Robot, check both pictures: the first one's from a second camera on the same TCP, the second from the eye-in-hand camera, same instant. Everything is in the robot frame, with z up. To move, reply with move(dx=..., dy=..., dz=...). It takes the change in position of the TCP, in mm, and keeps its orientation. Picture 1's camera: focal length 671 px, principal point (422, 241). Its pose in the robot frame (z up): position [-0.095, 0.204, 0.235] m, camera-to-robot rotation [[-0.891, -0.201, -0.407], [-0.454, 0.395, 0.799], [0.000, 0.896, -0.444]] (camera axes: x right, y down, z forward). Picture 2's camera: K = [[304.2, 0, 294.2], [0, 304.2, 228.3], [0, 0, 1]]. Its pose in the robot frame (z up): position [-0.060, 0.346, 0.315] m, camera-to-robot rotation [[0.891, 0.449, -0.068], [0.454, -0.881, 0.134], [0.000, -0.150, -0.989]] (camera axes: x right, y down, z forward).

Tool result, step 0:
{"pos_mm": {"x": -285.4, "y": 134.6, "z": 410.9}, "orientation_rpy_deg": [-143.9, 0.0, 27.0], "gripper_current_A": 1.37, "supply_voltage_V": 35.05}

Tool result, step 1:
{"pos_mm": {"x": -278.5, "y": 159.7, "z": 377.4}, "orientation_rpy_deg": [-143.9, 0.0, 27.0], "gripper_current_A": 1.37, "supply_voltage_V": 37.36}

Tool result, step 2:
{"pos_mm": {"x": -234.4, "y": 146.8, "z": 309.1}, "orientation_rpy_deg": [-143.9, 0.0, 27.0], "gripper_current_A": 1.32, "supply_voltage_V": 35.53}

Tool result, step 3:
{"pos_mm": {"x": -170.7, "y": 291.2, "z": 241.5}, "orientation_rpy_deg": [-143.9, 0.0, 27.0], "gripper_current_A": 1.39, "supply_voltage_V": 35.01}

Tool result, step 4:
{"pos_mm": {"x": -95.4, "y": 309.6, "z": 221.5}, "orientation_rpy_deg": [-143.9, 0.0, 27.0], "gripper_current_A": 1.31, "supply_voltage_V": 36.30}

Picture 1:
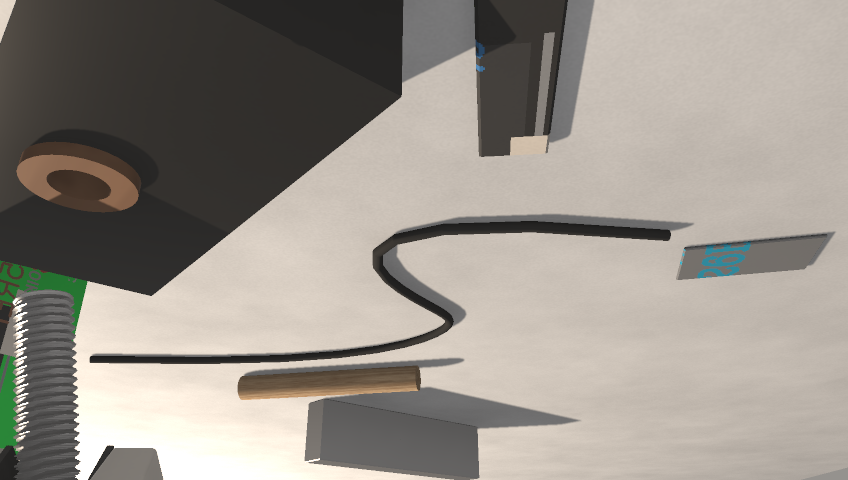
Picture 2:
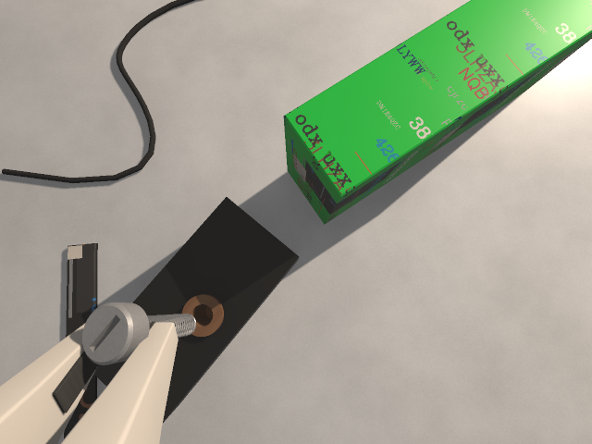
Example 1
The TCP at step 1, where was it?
{"x": -278.5, "y": 159.7, "z": 377.4}
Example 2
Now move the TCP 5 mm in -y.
move(dx=0.0, dy=-5.0, dz=0.0)
